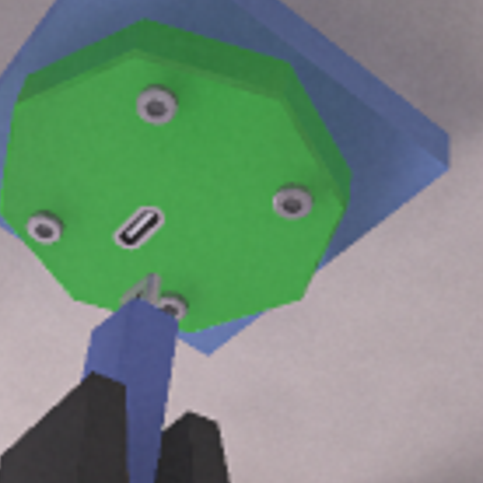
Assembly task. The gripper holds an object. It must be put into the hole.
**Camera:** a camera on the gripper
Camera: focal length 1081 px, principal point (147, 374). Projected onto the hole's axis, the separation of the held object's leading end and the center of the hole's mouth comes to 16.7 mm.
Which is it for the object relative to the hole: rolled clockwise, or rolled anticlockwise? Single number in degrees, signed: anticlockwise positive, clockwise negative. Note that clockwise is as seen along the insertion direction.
-1

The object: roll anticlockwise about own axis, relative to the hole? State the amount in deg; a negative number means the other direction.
-1

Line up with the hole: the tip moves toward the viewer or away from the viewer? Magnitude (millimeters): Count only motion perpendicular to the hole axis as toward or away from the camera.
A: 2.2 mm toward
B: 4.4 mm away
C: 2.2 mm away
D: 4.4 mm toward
B

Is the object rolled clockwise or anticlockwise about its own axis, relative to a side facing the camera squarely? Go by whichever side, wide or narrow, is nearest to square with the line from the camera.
Clockwise

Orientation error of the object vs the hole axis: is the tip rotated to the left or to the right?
Left

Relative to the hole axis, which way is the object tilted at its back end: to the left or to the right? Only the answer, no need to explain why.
Right

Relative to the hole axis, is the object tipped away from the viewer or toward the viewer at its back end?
Away

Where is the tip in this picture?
(142, 287)

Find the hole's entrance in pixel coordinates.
(139, 227)

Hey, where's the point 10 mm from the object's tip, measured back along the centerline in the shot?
(131, 343)

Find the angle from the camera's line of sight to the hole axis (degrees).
42 degrees
